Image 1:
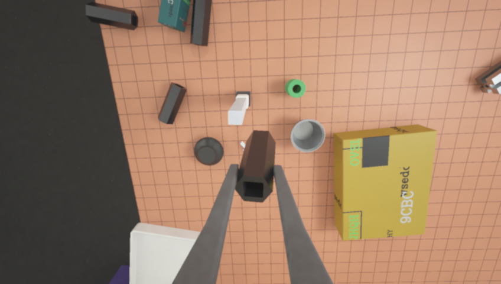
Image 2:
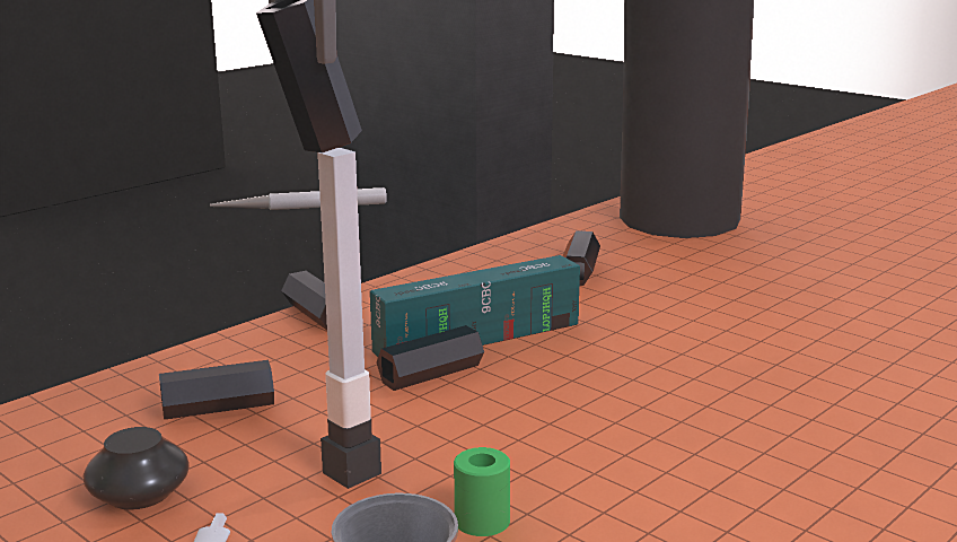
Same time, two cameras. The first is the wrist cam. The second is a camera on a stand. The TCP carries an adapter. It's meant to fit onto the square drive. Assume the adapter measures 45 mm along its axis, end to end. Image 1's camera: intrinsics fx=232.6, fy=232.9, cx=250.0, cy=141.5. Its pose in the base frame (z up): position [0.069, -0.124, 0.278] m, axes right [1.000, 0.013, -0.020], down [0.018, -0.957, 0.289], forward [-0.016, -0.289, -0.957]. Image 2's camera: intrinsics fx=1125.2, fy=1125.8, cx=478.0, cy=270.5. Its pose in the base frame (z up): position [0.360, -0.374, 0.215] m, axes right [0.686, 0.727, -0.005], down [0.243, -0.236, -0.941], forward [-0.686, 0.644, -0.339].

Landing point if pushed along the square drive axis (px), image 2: (334, 168)
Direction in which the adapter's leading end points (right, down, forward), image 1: [0.12, -0.52, 0.84]
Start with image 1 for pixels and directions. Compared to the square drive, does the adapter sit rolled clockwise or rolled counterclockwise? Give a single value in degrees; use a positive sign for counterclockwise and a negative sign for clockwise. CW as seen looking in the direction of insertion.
0
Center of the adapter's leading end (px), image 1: (261, 141)
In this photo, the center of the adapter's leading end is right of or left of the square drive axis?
Right
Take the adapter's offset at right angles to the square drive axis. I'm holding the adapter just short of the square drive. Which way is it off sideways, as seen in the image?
Right.
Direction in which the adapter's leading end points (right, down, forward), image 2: [0.26, 0.87, 0.42]
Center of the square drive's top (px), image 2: (336, 152)
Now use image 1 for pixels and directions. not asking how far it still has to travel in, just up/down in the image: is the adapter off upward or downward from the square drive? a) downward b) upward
a
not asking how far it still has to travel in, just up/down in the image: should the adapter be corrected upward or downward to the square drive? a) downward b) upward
b
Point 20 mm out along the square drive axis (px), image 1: (232, 124)
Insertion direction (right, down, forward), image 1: [0.02, -0.29, 0.96]
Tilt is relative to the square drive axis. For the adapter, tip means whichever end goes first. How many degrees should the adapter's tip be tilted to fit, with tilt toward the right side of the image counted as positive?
-6°
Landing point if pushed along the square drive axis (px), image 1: (260, 137)
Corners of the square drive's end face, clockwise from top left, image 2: (316, 152), (339, 147), (356, 152), (333, 157)
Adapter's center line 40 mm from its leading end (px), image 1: (254, 182)
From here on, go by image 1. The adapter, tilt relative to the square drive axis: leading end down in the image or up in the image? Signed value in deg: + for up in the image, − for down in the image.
15
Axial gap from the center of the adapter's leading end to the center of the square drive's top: 9 mm
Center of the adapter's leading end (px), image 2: (333, 141)
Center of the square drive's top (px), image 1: (235, 117)
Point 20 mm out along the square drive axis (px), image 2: (333, 93)
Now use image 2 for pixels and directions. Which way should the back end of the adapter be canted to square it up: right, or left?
It should be canted right.
